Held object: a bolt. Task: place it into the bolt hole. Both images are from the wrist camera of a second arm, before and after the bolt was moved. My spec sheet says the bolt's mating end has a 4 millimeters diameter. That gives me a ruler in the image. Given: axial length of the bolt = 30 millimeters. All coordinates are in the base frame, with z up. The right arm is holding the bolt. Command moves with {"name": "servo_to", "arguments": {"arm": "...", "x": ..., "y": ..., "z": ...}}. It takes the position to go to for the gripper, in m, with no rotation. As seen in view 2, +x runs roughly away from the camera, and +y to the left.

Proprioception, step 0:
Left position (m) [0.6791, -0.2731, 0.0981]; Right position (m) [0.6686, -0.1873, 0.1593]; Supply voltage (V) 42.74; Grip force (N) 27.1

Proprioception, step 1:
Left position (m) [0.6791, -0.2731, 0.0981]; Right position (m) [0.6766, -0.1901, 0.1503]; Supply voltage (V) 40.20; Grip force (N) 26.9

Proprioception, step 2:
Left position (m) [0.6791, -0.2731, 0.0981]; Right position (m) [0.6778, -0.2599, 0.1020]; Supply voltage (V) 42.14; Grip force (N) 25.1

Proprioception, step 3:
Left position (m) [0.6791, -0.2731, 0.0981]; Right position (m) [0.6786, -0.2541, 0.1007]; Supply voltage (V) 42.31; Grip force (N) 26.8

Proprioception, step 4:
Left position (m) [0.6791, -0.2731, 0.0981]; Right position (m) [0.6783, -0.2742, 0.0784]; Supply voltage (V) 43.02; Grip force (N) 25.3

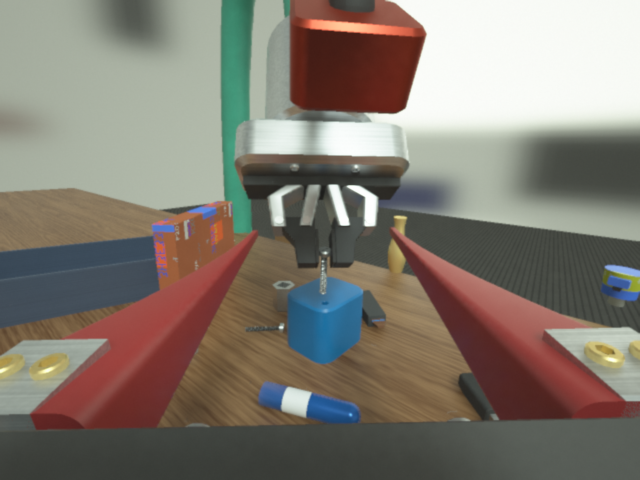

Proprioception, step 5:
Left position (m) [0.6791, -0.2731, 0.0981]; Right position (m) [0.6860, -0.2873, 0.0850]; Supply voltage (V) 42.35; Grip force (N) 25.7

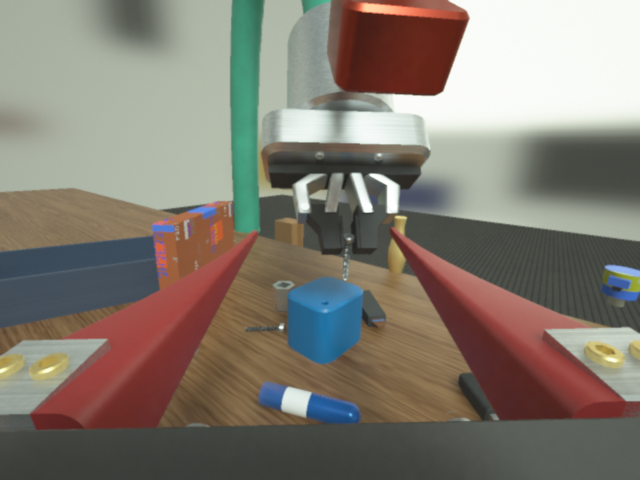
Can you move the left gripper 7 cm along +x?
{"name": "servo_to", "arguments": {"arm": "left", "x": 0.7491, "y": -0.2731, "z": 0.0981}}
